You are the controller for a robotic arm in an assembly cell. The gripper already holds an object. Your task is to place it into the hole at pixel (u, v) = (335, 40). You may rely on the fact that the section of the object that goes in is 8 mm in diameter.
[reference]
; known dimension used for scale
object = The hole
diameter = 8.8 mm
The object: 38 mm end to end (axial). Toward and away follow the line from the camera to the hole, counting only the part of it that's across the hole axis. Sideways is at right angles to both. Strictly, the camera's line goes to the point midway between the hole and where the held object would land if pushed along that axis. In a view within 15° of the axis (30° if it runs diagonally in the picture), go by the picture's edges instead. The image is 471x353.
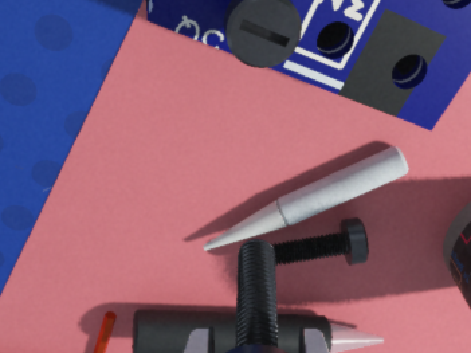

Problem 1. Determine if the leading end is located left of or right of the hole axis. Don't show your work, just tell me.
Left
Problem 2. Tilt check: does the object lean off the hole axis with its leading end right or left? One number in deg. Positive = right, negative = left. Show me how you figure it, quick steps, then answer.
Leading end at (256, 252)
20 mm back along its center line: (256, 320)
If it were straight, that would be at (272, 319)
The difference has a component of 15.0 px left
At about 5.25 px/mm, that's 15.0 / 5.25 = 2.9 mm
Its back end leans asin(2.9 / 20) = 8° that way, so its leading end points right
=> 8
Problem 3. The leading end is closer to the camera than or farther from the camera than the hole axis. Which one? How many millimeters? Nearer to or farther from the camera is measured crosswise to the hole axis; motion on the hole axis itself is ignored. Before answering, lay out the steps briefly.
Leading end at (256, 252), hole at (335, 40)
Gap along the axis ≈ 35.9 mm
Pushed straight in, it lands at (235, 162)
Its miss has a component of 73.7 px farther from the camera
Scale that way ≈ 3.71 px/mm
Offset = 73.7 / 3.71 = 19.9 mm
=> 19.9 mm farther
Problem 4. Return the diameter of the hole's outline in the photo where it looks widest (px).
40
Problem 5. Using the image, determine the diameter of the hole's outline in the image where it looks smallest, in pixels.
35
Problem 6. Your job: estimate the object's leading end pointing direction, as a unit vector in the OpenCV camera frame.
[0.00, -0.65, 0.76]
